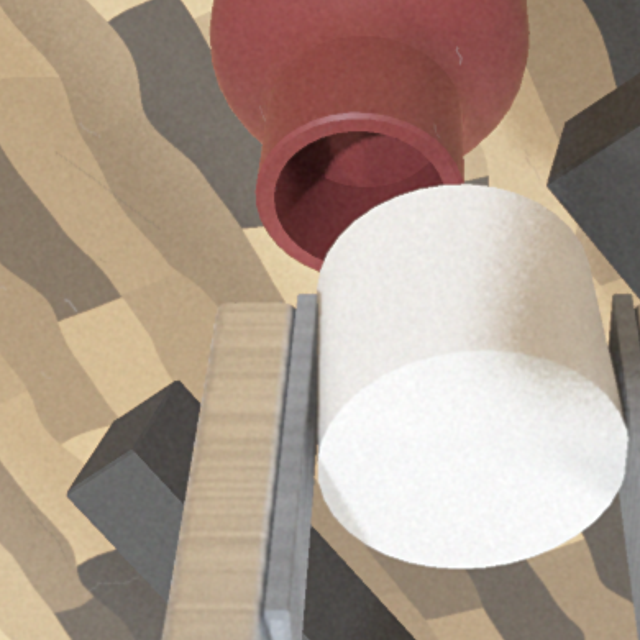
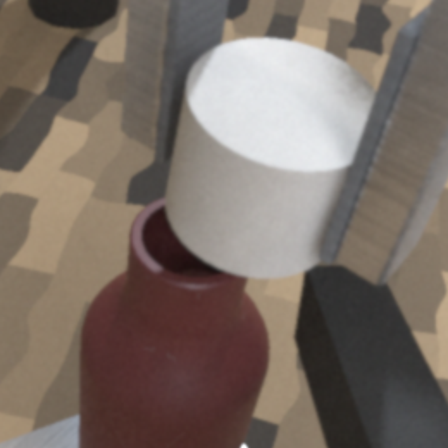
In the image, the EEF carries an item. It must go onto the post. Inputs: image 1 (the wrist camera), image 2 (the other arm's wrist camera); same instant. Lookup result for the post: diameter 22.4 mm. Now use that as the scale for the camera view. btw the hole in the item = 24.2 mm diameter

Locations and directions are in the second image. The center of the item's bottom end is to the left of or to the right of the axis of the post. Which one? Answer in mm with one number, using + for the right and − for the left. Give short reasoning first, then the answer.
Leading end at (250, 209), post at (192, 237)
Gap along the axis ≈ 14.3 mm
Pushed straight on, it lands at (236, 267)
Its miss has a component of 49.3 px to the right
Scale that way ≈ 5.76 px/mm
Offset = 49.3 / 5.76 = 8.6 mm
=> +8.6
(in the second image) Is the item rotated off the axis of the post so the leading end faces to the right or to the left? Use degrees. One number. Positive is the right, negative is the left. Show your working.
Leading end at (250, 209)
20 mm back along its center line: (281, 114)
If it were straight, that would be at (274, 109)
The difference has a component of 7.2 px to the right
At about 7.27 px/mm, that's 7.2 / 7.27 = 1.0 mm
Its tail end leans asin(1.0 / 20) = 3° that way, so its leading end points to the left
=> -3
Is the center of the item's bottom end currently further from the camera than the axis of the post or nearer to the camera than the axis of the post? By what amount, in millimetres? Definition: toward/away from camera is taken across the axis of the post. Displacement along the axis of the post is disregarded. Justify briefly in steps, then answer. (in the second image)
The second image: leading end at (250, 209), post at (192, 237)
The first image: leading end at (454, 292), post at (360, 201)
Let g be the gap along the axis, d the offset away from the second image's camera, and s the offset to the right in the second image
s ≈ 8.6 mm
In the second image it looks 5.9 mm out along the axis: 0.68 g + 0.73 d - 0.03 s = 5.9
In the first image it looks 8.4 mm out along the axis: 0.61 g - 0.67 d - 0.42 s = 8.4
Solving: g = 14.3 mm, d = -4.9 mm
=> nearer, 4.9 mm
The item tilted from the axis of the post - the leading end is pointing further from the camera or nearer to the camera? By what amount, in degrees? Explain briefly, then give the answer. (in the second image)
Leading end at (250, 209)
20 mm back along its center line: (281, 114)
If it were straight, that would be at (274, 109)
The difference has a component of 3.6 px nearer to the camera
At about 4.35 px/mm, that's 3.6 / 4.35 = 0.8 mm
Its tail end leans asin(0.8 / 20) = 2° that way, so its leading end points further from the camera
=> further, 2°
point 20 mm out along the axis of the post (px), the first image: (352, 328)
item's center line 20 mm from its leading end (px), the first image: (471, 441)
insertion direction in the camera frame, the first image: [0.00, -0.56, 0.83]
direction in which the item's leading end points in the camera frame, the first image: [-0.06, -0.57, 0.82]
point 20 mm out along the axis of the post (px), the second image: (206, 152)
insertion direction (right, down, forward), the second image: [-0.06, 0.70, 0.71]
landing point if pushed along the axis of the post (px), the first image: (452, 204)
